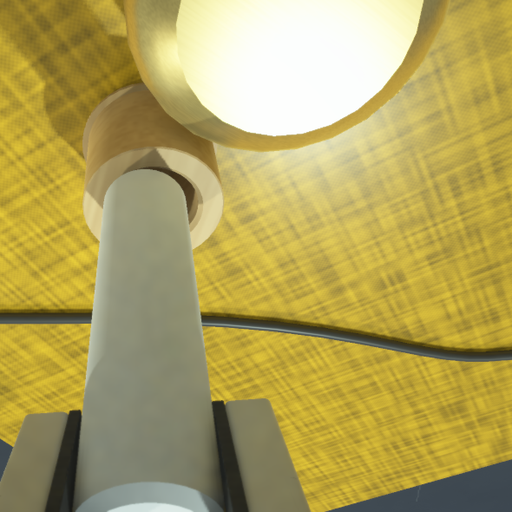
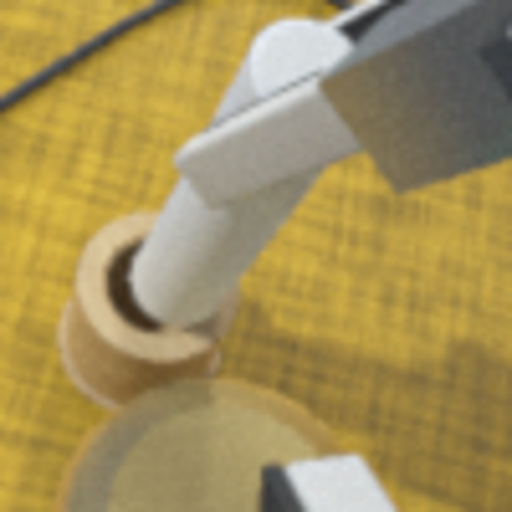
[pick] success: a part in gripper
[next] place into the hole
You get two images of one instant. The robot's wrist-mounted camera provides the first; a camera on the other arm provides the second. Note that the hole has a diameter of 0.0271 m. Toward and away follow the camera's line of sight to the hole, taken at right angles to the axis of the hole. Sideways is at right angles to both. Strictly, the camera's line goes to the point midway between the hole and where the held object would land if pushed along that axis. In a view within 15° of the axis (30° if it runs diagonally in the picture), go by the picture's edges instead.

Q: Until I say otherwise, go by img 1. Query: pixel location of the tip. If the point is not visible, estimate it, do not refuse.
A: (144, 202)
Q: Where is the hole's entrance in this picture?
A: (153, 208)
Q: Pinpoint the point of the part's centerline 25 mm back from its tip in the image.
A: (145, 251)
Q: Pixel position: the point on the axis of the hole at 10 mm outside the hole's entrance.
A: (154, 229)
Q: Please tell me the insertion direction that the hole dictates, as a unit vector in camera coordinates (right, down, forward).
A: [-0.03, -0.66, 0.75]
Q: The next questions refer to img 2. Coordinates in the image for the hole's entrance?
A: (159, 283)
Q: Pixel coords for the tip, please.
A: (175, 283)
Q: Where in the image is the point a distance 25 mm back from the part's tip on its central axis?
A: (202, 244)
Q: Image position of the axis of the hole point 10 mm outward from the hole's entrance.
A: (165, 265)
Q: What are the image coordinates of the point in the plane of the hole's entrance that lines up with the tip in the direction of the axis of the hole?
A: (175, 286)
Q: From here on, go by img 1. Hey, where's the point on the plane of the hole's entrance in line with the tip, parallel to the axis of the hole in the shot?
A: (144, 200)
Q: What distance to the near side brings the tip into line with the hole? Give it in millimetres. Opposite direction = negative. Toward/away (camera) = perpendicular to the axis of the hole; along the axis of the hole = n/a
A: -3.3
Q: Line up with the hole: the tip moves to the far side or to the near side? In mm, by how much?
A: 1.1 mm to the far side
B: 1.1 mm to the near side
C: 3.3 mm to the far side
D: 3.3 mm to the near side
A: C
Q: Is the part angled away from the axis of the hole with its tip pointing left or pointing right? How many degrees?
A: 0.7° right
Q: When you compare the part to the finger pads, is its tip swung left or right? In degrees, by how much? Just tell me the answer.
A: 0.5° right
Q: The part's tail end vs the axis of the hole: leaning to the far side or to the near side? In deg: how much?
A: 6.7° to the near side
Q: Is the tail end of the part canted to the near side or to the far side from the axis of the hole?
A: Near side
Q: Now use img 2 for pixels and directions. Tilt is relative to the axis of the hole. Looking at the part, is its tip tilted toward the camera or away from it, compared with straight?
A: away
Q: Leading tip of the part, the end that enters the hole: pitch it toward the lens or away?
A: Toward the lens
